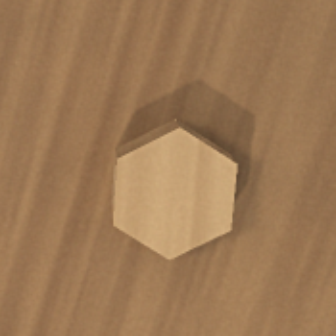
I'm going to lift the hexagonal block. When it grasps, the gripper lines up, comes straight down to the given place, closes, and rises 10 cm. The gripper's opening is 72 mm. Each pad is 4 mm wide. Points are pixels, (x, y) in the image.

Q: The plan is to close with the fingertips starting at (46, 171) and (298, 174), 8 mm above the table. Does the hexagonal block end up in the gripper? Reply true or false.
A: true
